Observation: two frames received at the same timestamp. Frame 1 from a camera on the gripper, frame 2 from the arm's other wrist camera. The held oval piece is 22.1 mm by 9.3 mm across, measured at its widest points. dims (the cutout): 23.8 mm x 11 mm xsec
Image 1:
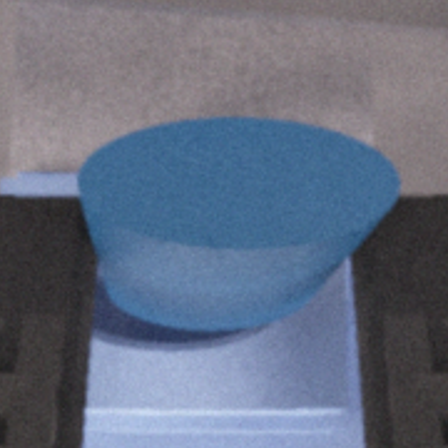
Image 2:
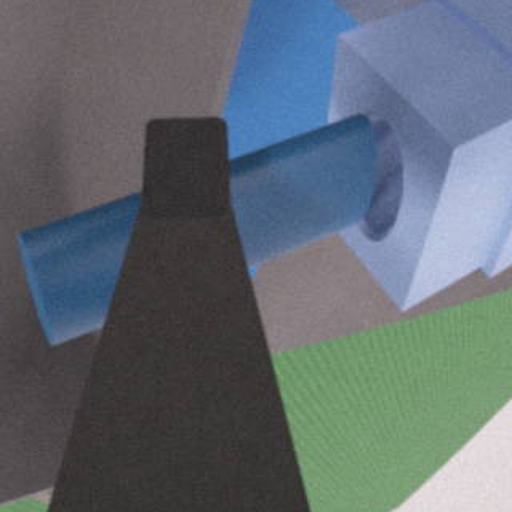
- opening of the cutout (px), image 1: (170,293)
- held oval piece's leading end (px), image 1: (210,287)
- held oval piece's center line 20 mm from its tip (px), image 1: (219,254)
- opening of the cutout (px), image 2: (373,182)
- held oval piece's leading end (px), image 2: (354,172)
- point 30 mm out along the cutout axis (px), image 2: (198,263)
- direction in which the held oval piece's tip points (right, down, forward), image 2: [0.90, -0.30, 0.33]
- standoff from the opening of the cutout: 0.0043 m
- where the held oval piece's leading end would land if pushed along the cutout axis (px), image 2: (377,161)
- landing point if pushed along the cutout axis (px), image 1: (211,292)

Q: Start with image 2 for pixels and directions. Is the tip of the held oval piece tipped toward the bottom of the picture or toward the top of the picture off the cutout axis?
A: down

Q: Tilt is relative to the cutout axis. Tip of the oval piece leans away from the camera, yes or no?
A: Yes

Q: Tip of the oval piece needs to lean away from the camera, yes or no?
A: No

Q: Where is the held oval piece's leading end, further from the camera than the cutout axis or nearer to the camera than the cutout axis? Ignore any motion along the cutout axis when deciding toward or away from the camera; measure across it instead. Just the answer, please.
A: nearer

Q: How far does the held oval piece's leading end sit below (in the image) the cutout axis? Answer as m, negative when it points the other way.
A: -0.0025

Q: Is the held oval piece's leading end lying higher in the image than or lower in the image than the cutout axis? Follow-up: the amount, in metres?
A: 0.0025 m higher
